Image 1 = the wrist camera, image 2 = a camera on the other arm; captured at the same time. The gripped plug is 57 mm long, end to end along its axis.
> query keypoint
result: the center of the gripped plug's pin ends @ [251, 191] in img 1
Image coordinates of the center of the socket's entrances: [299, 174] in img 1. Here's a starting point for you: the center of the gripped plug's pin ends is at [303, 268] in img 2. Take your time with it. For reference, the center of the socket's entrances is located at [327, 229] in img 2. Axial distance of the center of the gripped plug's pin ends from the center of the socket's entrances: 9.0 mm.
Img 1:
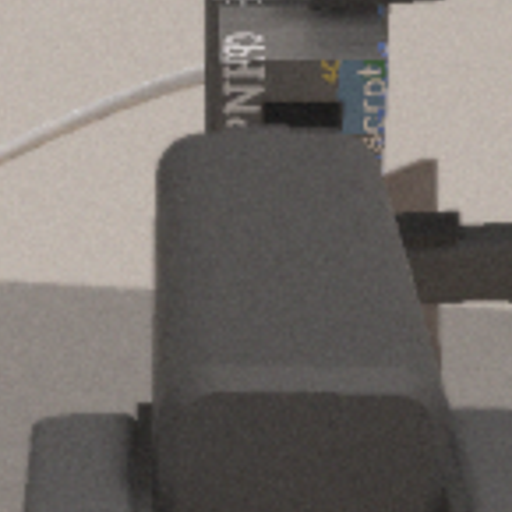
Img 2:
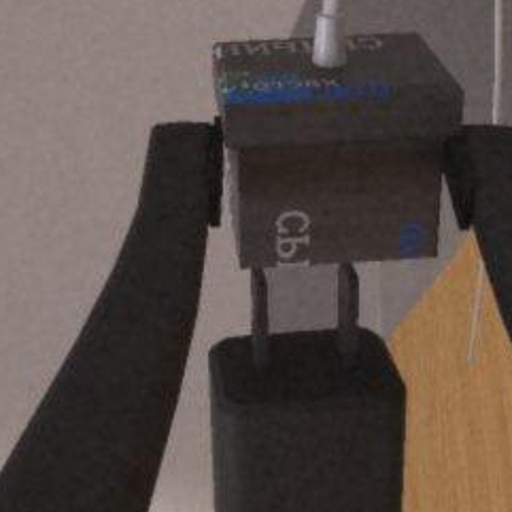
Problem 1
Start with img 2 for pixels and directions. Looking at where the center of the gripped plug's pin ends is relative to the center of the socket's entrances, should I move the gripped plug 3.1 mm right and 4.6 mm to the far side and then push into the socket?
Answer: No. That move goes the wrong way. Swing the gripped plug's tail end 2° to the far side, pivoting on its tip. Move the gripped plug 3.1 mm right and 4.6 mm to the near side. Then push it straight in.

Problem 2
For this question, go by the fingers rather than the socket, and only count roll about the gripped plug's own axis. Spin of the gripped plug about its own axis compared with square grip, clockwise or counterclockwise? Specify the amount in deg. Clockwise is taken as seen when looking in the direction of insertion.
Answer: clockwise, 2°

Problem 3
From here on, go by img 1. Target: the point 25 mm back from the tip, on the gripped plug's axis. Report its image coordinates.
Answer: [267, 316]

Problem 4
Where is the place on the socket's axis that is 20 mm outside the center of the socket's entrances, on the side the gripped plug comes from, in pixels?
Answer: [307, 264]

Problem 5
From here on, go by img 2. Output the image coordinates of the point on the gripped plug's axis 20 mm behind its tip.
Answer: [304, 387]

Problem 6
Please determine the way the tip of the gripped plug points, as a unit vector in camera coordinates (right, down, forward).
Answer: [-0.04, -0.94, -0.33]

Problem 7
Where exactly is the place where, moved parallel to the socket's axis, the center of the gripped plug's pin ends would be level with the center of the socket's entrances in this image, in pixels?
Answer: [304, 212]

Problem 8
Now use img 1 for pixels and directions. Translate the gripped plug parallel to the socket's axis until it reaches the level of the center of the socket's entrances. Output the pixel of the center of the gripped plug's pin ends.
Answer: [250, 154]
